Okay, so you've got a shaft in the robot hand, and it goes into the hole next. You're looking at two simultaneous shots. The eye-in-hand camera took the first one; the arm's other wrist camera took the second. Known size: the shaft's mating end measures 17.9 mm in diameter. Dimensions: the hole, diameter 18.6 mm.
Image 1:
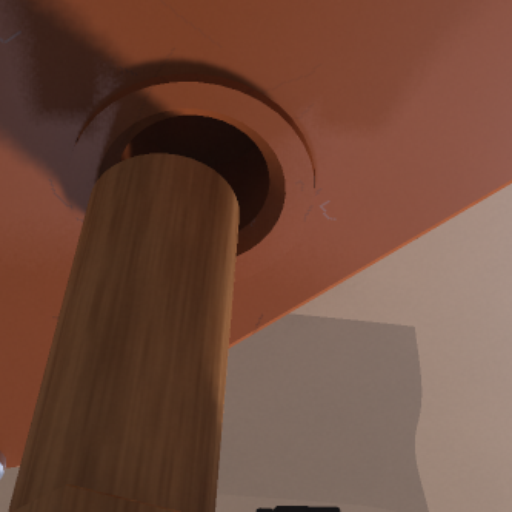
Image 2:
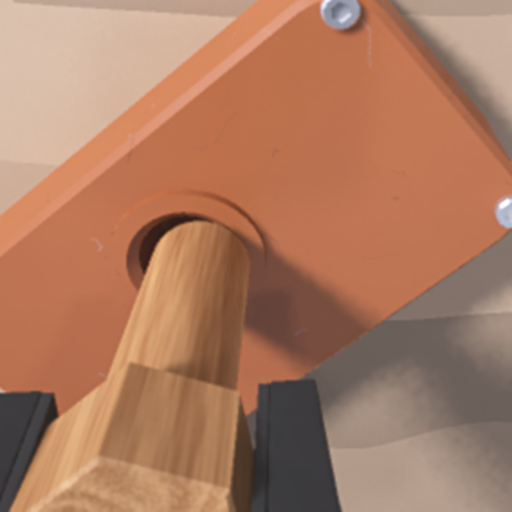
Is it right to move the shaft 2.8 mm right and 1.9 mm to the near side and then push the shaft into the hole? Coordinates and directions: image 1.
Not yet. Swing the shaft's rear end 6° to the near side, pivoting on its leading end. Then make that move, and slide it straight in.
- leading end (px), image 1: (164, 211)
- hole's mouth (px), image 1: (192, 189)
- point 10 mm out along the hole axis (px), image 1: (184, 239)
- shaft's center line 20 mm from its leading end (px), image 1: (142, 341)
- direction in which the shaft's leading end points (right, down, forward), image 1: [-0.04, -0.55, 0.84]
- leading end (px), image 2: (201, 266)
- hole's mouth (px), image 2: (187, 264)
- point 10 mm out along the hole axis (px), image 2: (179, 298)
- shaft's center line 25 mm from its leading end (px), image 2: (181, 349)
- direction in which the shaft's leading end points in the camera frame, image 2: [-0.05, -0.25, 0.97]
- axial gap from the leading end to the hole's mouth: 2.8 mm
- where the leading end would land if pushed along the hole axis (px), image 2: (202, 257)
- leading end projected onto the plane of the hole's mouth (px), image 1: (167, 198)
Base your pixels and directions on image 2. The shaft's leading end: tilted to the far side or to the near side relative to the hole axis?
far side
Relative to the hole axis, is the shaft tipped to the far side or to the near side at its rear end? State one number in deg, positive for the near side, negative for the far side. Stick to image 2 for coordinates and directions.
6
